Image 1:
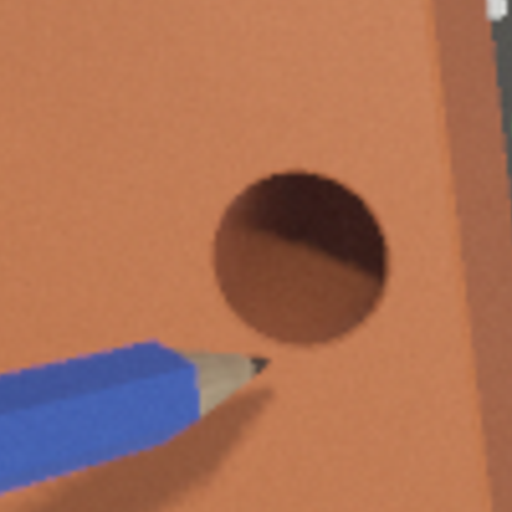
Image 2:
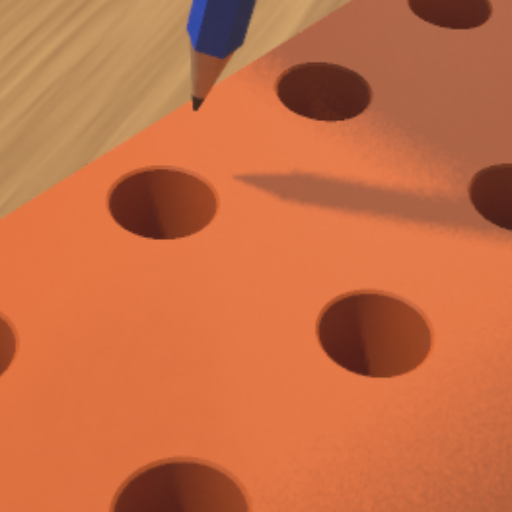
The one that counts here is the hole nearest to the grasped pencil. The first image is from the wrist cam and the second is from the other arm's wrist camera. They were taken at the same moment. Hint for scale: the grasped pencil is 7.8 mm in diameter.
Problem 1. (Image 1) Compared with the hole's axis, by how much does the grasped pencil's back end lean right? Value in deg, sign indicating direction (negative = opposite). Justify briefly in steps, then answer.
Leading end at [265, 362]
30 mm back along its center line: [60, 418]
If it were straight, that would be at [179, 474]
The difference has a component of 123.0 px left
At about 14.18 px/mm, that's 123.0 / 14.18 = 8.7 mm
Its back end leans asin(8.7 / 30) = 17° that way, so its leading end points right
=> -17

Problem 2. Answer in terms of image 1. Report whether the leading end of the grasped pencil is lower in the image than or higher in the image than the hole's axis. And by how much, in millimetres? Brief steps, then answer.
Leading end at [265, 362], hole at [298, 260]
Gap along the axis ≈ 14.7 mm
Pushed straight in, it lands at [298, 319]
Its miss has a component of 59.6 px down in the image
Scale that way ≈ 10.95 px/mm
Offset = 59.6 / 10.95 = 5.4 mm
=> 5.4 mm lower

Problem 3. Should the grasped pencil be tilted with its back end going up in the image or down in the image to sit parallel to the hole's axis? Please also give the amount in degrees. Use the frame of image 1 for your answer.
6° down
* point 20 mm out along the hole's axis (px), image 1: [252, 312]
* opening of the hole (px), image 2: [163, 201]
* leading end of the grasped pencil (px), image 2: [195, 108]
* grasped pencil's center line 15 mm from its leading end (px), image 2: [212, 44]
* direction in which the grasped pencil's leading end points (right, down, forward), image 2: [-0.29, 0.54, 0.79]
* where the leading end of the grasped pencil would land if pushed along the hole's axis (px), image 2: [191, 186]
